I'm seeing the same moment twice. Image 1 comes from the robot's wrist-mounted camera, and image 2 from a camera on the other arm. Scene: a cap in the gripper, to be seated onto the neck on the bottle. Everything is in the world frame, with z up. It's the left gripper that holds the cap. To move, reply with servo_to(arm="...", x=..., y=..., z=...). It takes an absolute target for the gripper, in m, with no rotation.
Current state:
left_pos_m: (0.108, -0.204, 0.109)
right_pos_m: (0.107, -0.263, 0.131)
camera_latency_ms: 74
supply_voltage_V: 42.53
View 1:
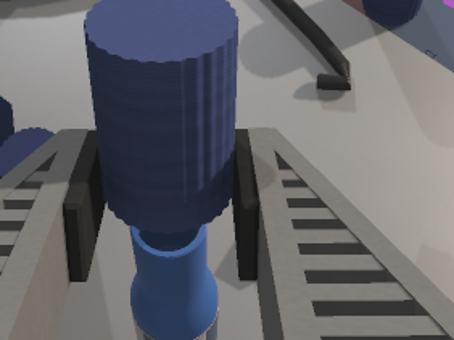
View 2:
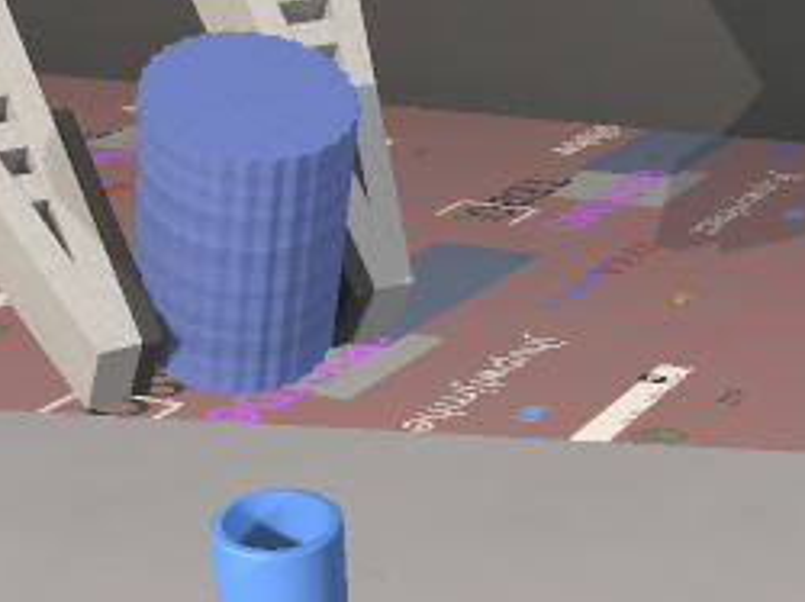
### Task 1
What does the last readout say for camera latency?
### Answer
74 ms

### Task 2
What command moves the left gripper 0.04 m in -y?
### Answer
servo_to(arm="left", x=0.108, y=-0.244, z=0.109)
